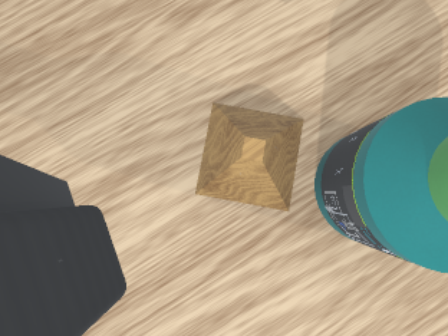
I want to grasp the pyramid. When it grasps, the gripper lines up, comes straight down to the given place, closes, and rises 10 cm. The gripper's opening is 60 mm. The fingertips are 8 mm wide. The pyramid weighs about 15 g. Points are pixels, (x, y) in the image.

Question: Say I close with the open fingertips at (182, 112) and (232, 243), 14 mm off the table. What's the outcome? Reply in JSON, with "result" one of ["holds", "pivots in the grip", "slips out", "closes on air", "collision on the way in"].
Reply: {"result": "slips out"}
